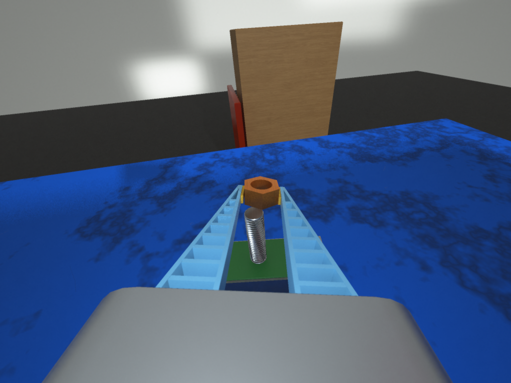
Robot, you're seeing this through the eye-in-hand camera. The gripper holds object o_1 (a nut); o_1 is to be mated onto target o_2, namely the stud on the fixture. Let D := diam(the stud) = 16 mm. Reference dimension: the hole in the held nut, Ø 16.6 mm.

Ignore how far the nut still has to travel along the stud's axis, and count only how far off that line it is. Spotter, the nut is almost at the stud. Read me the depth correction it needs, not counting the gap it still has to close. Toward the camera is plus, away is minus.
+5.1 mm

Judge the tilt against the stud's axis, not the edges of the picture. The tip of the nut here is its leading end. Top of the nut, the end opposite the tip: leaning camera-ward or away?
Away

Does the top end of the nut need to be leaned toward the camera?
Yes

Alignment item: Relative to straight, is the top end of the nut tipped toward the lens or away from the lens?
The top end is tipped 8° away from the lens.

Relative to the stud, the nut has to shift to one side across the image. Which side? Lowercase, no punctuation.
left

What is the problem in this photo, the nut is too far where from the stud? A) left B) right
B

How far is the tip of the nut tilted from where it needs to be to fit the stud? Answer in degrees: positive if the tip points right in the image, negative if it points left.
-6°

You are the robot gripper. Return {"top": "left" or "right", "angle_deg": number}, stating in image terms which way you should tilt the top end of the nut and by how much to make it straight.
{"top": "left", "angle_deg": 6}

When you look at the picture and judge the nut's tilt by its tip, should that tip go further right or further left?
The tip should go further right.
